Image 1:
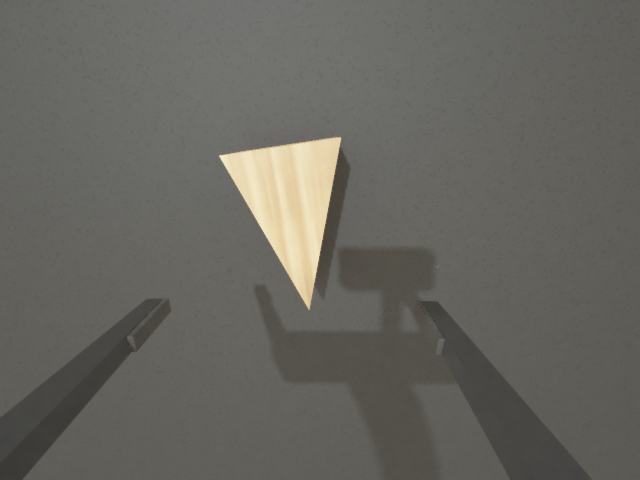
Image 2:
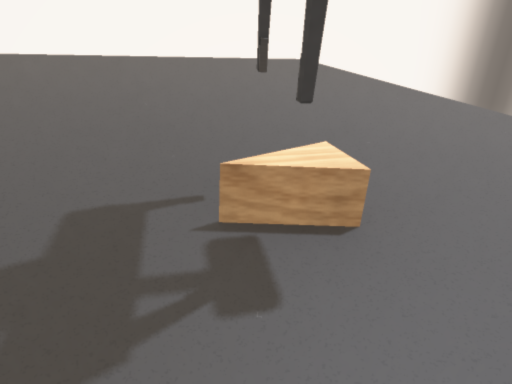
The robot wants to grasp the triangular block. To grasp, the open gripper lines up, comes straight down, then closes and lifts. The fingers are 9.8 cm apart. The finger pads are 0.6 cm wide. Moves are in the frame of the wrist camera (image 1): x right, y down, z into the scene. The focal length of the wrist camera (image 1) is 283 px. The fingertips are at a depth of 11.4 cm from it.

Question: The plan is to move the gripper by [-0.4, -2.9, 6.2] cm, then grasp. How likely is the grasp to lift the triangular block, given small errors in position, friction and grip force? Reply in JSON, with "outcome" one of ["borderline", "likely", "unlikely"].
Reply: {"outcome": "likely"}

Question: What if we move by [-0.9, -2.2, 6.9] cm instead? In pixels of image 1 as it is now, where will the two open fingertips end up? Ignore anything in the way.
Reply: [213, 246] and [365, 247]
